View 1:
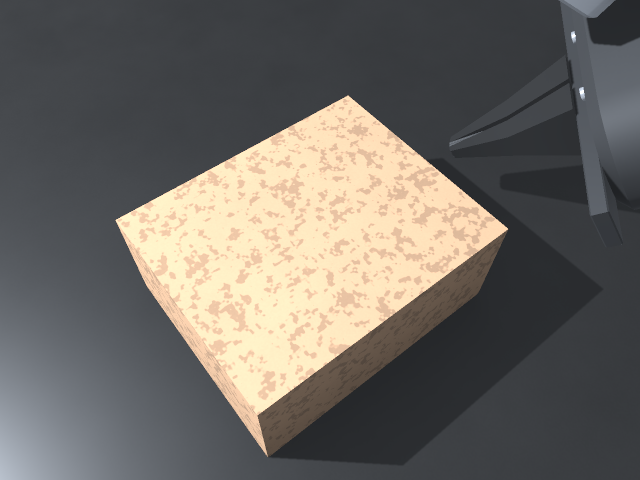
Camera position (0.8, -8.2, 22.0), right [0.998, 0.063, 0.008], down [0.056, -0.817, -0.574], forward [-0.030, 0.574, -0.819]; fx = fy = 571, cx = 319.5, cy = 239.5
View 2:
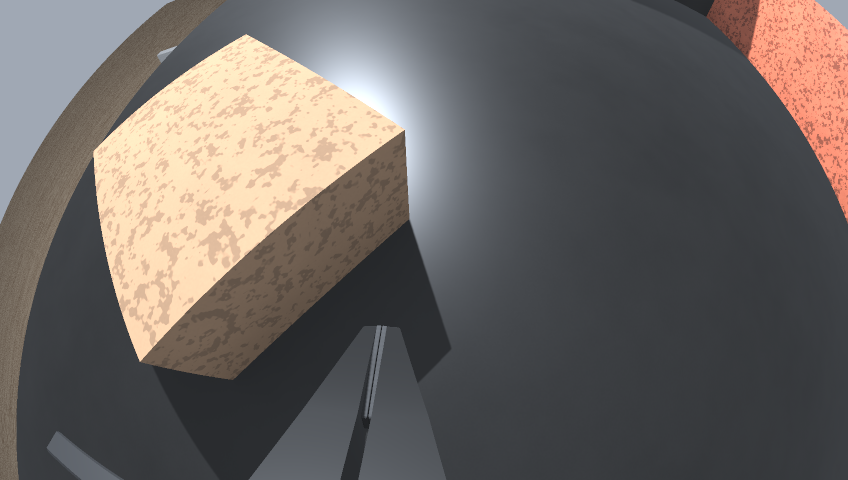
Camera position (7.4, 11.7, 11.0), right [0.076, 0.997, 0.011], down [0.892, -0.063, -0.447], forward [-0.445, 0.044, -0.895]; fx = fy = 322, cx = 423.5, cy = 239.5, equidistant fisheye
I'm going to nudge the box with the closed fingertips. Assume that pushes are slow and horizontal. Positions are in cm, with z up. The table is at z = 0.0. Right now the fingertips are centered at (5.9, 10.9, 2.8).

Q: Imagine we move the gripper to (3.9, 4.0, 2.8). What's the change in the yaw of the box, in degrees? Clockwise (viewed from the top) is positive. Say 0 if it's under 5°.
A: 22

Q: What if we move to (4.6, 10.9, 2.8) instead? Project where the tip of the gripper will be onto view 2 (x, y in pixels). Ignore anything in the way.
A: (381, 287)
